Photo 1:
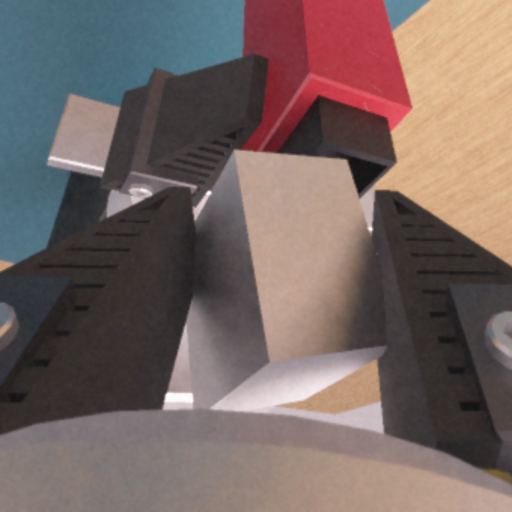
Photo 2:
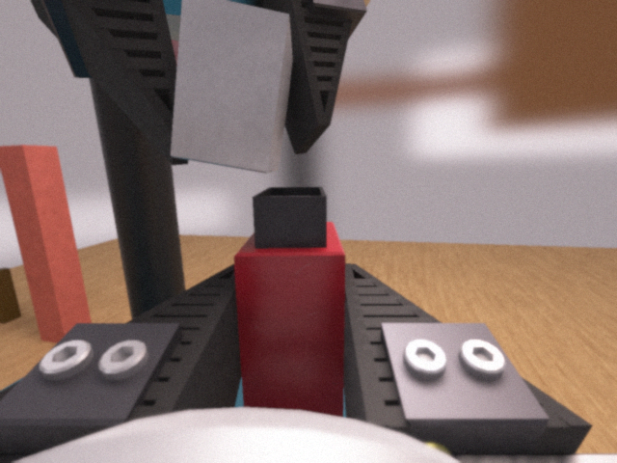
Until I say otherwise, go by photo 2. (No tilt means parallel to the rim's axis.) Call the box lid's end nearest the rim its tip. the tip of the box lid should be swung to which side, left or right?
right

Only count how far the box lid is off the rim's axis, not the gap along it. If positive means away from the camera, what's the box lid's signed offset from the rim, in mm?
+3 mm

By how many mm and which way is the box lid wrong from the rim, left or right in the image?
15 mm left

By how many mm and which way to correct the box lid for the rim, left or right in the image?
15 mm right

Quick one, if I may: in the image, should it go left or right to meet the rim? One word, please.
right
